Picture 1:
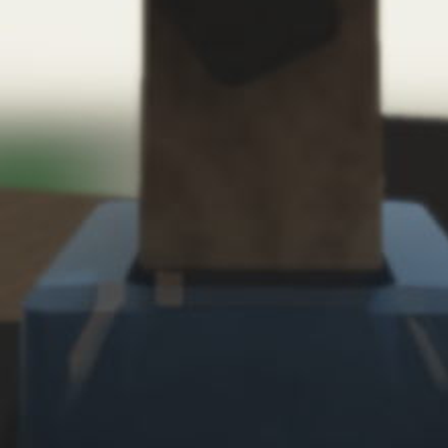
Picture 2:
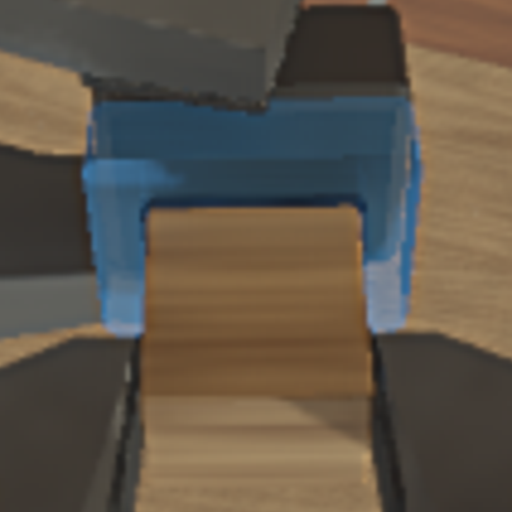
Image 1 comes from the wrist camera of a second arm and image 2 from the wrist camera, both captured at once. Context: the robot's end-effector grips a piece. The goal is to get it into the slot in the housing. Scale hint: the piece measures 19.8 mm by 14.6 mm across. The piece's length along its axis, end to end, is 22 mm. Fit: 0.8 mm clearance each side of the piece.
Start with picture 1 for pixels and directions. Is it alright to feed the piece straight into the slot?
Yes. It's lined up and straight, so guide it straight in.
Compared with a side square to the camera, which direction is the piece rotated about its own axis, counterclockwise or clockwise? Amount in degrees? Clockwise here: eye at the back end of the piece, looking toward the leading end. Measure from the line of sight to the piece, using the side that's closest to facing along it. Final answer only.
0 deg
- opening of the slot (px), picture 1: (260, 244)
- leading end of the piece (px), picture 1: (260, 237)
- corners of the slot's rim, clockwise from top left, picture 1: (156, 212), (364, 214), (400, 288), (120, 286)
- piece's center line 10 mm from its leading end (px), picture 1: (260, 89)
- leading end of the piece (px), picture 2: (254, 256)
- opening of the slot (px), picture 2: (254, 252)
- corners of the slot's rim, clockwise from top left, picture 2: (139, 196), (367, 193), (359, 302), (149, 305)
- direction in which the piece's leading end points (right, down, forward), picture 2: [0.00, -0.61, 0.80]
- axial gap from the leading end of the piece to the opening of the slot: 1 mm
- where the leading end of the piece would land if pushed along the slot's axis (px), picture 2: (254, 252)
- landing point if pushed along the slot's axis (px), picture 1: (260, 244)
